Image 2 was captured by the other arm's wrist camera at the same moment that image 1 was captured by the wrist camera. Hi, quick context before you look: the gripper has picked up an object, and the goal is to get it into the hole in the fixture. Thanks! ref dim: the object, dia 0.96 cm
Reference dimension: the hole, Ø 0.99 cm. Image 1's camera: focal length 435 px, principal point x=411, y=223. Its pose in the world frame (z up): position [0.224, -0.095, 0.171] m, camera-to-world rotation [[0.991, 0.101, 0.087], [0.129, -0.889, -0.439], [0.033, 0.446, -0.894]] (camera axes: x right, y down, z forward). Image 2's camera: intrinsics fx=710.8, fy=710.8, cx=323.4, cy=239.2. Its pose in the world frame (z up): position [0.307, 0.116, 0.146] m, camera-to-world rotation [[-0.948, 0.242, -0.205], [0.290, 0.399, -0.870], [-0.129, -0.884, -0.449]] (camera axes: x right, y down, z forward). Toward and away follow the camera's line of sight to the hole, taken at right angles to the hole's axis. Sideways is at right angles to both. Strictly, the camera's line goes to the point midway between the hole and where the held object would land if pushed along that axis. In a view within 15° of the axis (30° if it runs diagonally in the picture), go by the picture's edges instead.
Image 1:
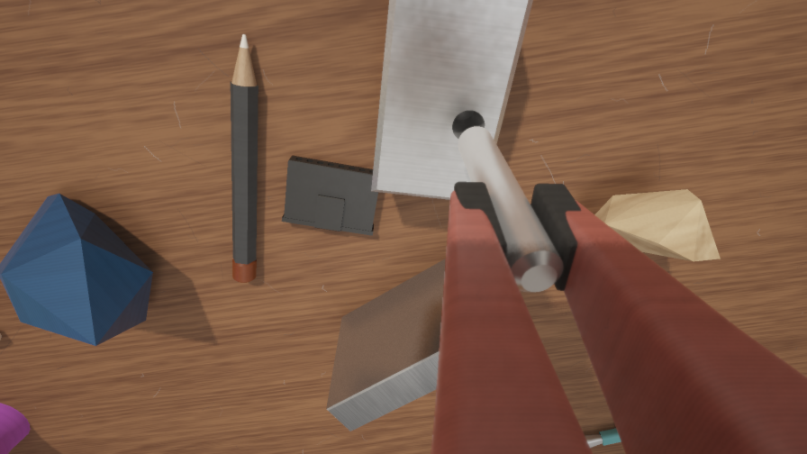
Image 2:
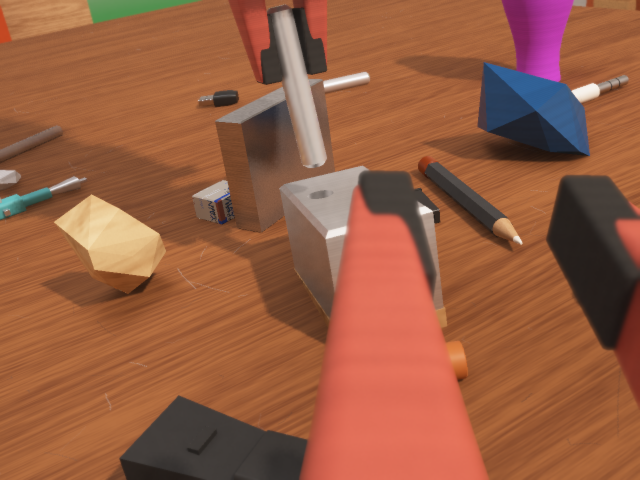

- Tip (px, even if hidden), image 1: x=473, y=140
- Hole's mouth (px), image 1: x=468, y=126
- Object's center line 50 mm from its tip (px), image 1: x=526, y=251
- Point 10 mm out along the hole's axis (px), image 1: x=473, y=138
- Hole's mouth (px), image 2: x=320, y=194
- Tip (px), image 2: x=315, y=165
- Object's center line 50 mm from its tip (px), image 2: x=282, y=28
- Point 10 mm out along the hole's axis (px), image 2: x=316, y=169
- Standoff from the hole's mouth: 11 mm
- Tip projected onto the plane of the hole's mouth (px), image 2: x=320, y=194
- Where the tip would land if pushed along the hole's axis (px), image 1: x=468, y=126
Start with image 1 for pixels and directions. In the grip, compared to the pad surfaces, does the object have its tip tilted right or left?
Left
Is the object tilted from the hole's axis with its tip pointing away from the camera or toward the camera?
Toward
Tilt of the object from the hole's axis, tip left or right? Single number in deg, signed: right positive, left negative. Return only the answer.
-2.1
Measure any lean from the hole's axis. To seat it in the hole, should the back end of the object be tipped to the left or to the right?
left
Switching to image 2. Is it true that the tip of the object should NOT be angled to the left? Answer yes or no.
no
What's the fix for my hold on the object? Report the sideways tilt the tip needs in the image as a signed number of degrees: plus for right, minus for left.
-3.9°
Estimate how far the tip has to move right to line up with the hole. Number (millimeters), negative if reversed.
0
